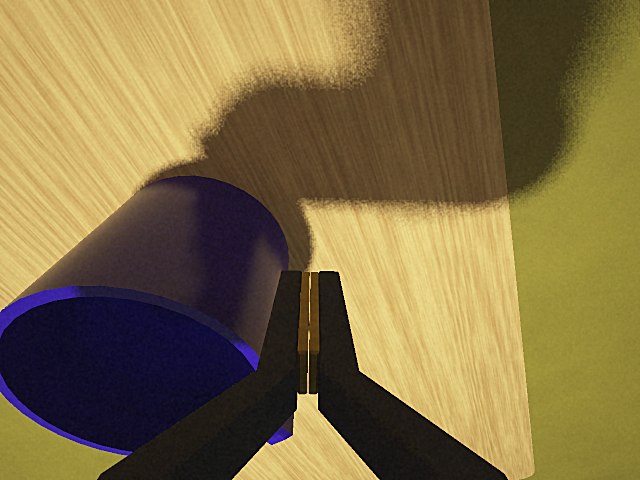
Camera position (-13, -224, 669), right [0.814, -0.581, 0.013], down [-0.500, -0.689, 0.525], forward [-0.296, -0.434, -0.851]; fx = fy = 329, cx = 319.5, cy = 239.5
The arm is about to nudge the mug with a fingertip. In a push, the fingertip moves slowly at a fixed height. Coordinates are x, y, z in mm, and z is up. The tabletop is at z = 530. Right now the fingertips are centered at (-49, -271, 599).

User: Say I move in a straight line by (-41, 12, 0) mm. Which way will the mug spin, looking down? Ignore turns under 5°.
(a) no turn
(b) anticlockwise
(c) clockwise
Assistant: b

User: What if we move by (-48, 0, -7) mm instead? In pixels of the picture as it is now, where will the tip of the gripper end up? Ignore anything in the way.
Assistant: (194, 342)

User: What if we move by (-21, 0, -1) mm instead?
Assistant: (252, 321)

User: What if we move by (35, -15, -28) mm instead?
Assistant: (421, 216)
